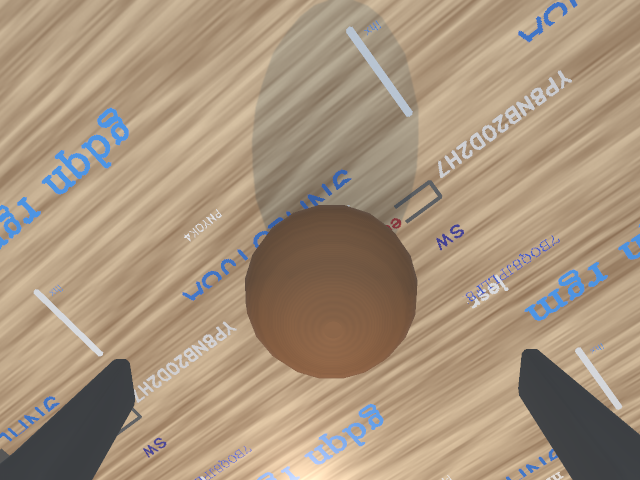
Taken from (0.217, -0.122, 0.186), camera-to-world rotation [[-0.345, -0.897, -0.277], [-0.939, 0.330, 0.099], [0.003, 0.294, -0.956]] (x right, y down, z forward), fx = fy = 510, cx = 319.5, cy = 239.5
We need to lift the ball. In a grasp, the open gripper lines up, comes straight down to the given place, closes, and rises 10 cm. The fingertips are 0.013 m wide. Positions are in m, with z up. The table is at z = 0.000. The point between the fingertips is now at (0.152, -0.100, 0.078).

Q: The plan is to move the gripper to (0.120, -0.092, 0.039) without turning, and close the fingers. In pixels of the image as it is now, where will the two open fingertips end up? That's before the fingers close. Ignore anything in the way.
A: (192, 401) and (473, 394)

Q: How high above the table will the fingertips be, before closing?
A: 0.039 m

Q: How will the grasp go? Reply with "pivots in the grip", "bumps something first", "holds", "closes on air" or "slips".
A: closes on air
